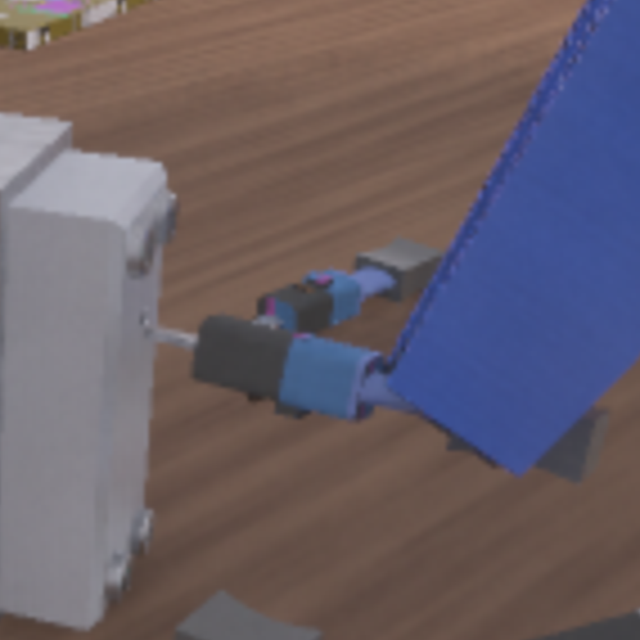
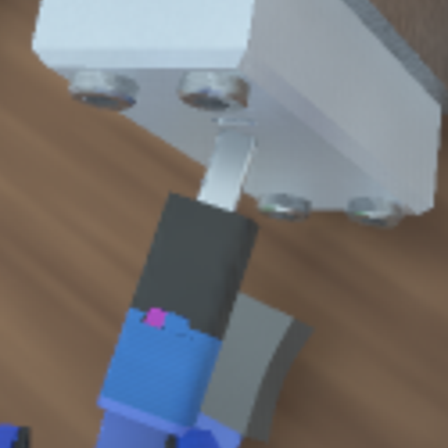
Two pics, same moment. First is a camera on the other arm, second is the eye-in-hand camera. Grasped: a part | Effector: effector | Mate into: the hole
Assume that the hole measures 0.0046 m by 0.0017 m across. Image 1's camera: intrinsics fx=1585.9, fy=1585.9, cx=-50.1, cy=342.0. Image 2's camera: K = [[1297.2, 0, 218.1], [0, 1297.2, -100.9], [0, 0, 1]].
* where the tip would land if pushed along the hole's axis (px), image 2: [241, 126]
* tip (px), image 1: [149, 331]
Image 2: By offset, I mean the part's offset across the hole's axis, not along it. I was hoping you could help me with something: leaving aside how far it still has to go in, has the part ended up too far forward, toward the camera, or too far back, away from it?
back
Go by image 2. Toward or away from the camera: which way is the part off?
Away from the camera
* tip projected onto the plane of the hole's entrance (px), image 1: [143, 330]
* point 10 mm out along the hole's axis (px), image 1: [221, 331]
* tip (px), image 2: [240, 133]
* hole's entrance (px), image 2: [235, 121]
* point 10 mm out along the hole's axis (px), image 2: [220, 219]
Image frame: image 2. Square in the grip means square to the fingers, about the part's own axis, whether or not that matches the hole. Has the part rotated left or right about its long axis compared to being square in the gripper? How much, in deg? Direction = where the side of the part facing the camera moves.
Hard to tell from this view: probably between 20.0° left and 12.0° right. I'd look again from closer, or from another side.
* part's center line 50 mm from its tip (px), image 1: [551, 434]
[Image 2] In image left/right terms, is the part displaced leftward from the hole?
No
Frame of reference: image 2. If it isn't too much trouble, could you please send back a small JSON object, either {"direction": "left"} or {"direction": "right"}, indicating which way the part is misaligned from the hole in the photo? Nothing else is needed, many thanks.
{"direction": "right"}
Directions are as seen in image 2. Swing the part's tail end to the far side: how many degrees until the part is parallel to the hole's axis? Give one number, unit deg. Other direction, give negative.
-5.2
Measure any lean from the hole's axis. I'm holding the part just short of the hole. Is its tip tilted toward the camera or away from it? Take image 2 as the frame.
Toward the camera.
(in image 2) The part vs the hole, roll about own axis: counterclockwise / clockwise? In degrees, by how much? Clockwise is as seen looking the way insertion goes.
Can't tell exactly from this view: probably between 20.0° clockwise and 12.0° counterclockwise. I'd look again from closer, or from another side.
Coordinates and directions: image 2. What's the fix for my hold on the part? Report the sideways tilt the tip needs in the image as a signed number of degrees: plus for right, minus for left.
-10.0°
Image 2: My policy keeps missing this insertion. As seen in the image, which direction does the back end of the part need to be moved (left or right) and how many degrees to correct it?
Right, 10.0 degrees
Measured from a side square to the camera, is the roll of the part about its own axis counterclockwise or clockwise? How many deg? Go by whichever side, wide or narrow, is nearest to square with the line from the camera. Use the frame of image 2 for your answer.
Hard to tell from this view: somewhere between 3.0° clockwise and 39.0° counterclockwise. A closer look or another angle would help.
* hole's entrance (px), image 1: [144, 318]
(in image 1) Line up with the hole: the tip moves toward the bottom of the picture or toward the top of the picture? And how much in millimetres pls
up, 1.5 mm
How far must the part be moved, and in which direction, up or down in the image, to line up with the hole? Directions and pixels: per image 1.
1.5 mm up
